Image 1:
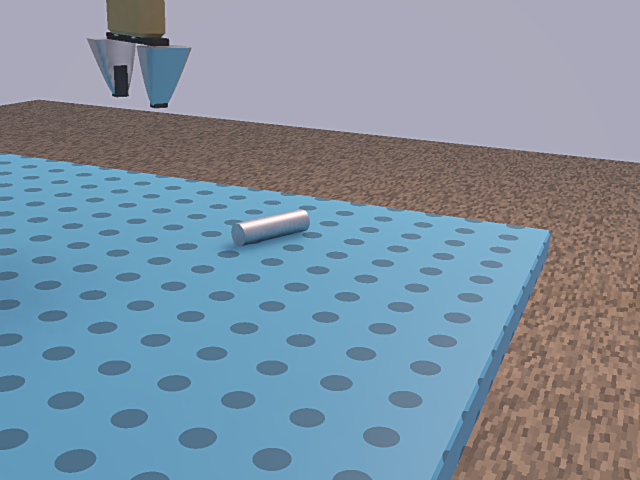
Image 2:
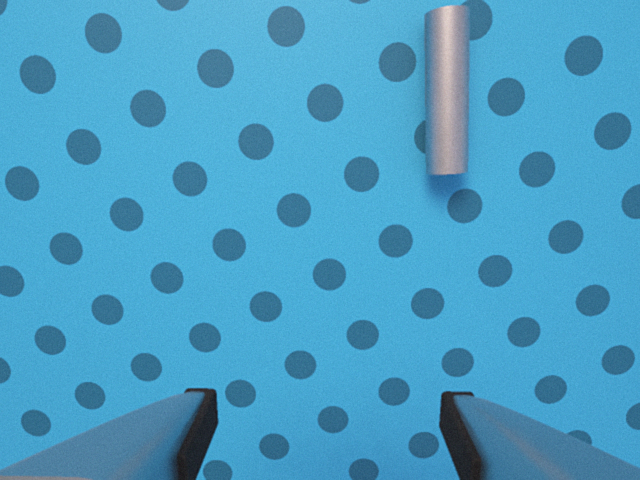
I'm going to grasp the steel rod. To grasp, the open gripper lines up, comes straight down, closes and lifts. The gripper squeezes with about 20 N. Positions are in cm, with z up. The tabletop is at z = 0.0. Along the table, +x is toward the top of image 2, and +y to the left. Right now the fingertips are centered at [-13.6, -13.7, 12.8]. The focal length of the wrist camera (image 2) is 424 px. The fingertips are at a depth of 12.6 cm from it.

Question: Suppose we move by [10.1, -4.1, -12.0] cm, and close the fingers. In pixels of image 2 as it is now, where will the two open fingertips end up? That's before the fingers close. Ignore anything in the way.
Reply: [345, 96] and [472, 96]

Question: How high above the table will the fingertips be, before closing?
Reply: 0.8 cm

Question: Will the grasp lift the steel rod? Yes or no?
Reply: Yes

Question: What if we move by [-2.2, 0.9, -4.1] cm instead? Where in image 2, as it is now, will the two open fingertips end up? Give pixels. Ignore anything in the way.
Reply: [224, 394] and [388, 396]

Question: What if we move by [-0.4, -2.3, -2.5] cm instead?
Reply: [300, 377] and [486, 379]

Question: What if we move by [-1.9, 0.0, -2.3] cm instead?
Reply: [237, 415] and [419, 417]

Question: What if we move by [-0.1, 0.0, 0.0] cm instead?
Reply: [218, 409] and [439, 412]
